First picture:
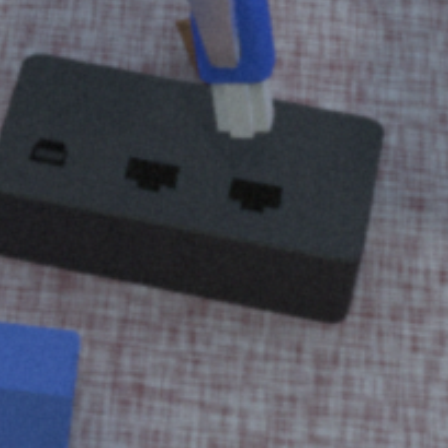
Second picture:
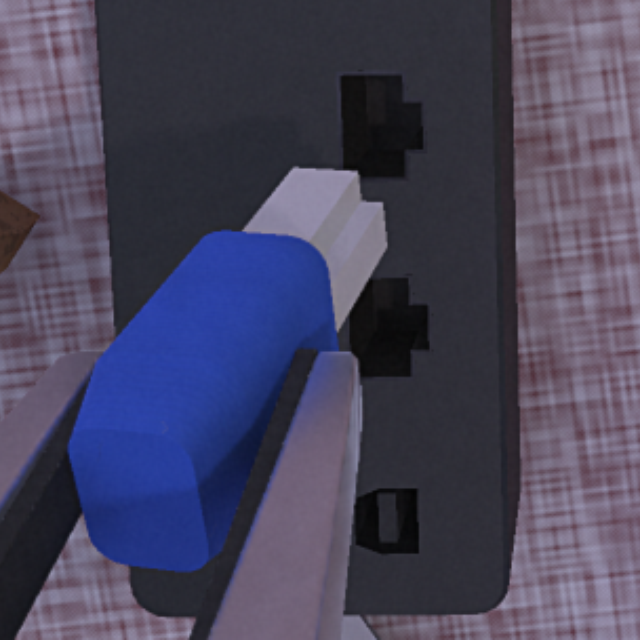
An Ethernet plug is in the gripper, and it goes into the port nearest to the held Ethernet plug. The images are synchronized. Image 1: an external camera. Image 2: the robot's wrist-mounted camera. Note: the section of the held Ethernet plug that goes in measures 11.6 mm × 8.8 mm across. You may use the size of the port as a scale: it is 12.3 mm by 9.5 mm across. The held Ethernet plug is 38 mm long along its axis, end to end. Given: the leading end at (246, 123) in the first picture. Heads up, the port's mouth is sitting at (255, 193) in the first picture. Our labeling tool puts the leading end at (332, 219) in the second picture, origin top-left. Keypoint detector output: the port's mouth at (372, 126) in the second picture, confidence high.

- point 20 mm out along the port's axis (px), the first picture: (266, 135)
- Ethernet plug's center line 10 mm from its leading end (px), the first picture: (240, 87)
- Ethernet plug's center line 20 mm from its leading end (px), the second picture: (246, 344)
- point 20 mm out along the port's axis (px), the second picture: (335, 165)
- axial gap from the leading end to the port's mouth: 22.6 mm
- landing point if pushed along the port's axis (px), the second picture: (375, 167)
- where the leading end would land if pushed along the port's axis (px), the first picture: (234, 189)
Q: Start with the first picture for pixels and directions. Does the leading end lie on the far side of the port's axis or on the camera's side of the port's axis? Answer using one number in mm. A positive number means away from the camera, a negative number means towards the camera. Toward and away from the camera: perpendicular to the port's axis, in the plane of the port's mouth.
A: 0.1
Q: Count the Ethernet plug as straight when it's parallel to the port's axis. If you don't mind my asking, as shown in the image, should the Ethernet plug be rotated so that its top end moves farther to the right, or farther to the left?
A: Its top end should move 15° farther to the right.
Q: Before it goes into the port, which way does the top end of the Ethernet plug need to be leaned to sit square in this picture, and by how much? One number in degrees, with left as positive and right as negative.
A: -15°
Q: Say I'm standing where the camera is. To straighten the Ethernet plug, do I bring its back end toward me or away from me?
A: Toward
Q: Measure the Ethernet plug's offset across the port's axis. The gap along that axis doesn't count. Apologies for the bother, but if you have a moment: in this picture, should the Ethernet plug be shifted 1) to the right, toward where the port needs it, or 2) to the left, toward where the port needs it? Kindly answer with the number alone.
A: 1
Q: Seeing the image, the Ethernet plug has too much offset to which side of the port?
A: The left
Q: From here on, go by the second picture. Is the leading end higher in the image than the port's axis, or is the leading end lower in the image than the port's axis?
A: lower
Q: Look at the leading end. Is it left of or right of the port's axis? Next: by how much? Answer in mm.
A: 0.1 mm right
